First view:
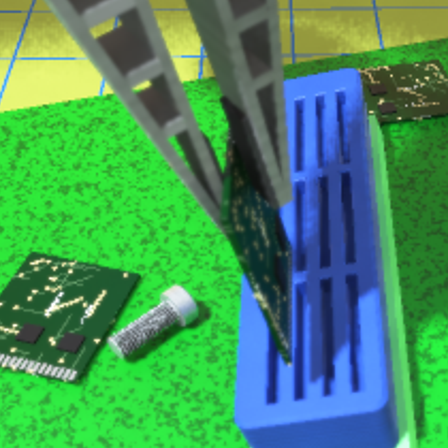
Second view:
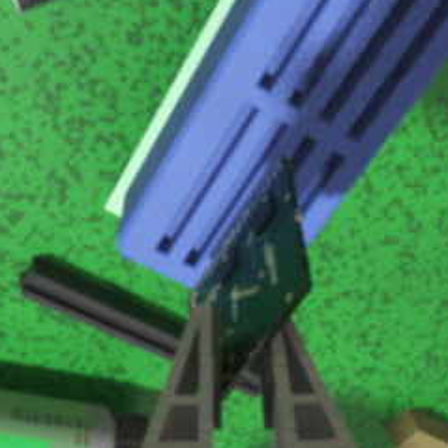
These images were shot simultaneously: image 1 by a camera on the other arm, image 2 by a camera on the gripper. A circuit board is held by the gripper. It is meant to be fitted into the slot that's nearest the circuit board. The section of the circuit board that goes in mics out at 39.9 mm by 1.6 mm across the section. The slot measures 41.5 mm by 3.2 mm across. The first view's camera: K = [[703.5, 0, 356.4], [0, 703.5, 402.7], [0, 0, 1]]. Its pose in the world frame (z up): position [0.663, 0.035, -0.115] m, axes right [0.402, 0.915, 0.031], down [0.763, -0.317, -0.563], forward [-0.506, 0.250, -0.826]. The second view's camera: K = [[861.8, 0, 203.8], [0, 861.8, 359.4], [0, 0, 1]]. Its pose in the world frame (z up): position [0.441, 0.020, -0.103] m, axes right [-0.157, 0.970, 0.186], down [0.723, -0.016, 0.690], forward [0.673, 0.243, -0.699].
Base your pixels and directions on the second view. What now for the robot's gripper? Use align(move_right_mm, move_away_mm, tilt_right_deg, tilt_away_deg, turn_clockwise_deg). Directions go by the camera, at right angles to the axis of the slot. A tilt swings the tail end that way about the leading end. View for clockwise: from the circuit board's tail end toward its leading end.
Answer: align(-0.3, -0.4, 0, 0, 0)
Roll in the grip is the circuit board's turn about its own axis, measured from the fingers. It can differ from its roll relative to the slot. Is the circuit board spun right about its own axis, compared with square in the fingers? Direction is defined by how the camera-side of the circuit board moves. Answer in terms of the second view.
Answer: Yes
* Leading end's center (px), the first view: [289, 304]
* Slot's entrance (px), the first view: [300, 336]
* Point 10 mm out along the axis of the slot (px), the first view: [290, 312]
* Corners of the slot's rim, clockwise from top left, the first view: [294, 282], [305, 280], [306, 398], [294, 399]
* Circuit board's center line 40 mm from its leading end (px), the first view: [240, 180]
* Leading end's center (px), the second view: [236, 229]
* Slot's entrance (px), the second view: [233, 198]
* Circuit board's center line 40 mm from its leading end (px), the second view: [243, 343]
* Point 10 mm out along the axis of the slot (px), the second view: [234, 220]
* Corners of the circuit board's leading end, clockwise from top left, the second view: [283, 154], [289, 157], [195, 296], [188, 294]
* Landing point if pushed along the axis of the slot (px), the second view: [234, 200]
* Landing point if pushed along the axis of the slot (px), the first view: [301, 337]
